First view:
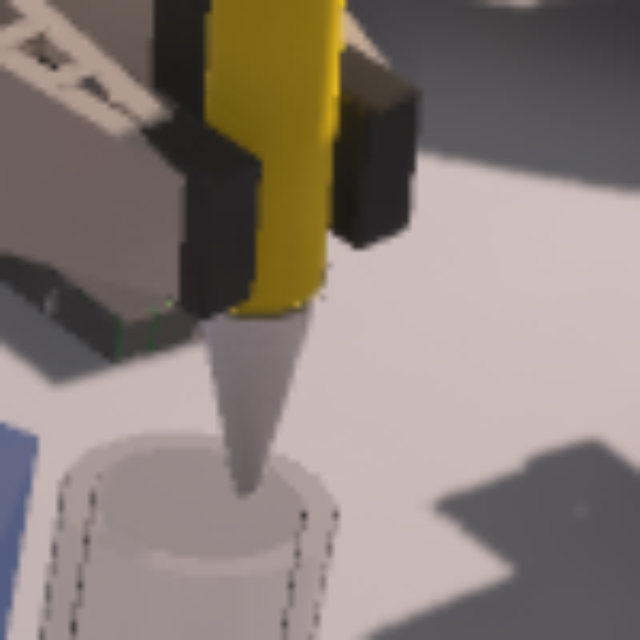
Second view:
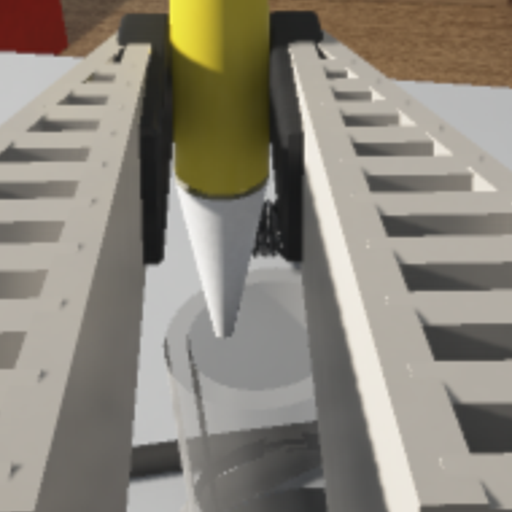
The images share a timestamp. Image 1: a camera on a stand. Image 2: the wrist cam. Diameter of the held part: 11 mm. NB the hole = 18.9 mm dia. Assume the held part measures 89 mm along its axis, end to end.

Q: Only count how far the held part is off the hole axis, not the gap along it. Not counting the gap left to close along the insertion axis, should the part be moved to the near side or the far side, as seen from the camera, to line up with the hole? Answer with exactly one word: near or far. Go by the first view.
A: near

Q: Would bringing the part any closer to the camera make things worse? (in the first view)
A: No

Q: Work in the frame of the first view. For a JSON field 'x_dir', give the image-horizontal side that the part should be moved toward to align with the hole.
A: left

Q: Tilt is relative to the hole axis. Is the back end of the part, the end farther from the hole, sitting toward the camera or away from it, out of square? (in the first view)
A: Toward the camera

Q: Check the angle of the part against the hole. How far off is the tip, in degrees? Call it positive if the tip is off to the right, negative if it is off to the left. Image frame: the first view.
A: +5°

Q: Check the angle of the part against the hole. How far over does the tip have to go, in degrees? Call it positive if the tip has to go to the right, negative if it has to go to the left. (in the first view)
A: -5°

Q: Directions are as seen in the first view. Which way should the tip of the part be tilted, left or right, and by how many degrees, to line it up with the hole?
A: Left, 5 degrees
